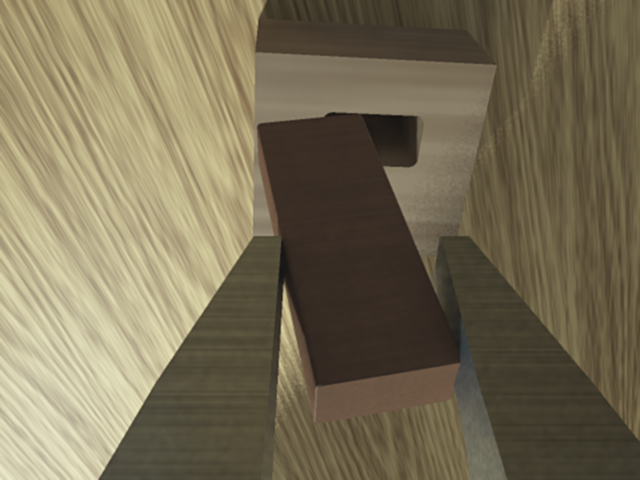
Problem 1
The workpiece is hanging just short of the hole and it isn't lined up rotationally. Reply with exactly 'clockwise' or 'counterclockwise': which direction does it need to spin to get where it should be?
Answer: clockwise
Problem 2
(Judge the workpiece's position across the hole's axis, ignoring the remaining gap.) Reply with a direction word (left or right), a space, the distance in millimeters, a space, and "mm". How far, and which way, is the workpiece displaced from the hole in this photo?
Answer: left 11.8 mm
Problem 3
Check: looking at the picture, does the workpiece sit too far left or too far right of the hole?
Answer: Too far left
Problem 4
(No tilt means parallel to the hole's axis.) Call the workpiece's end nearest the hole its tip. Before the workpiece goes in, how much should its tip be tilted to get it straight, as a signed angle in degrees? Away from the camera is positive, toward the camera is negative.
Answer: +15°
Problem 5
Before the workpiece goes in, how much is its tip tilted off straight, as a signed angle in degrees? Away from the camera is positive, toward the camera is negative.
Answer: -15°
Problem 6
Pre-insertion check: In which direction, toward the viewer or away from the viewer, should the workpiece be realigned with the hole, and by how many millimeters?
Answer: Away from the viewer, 9.9 mm
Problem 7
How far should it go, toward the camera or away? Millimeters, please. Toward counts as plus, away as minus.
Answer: -9.9 mm
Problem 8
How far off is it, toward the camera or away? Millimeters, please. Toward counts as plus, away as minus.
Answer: +9.9 mm
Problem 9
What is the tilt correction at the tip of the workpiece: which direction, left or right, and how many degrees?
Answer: Right, 6°
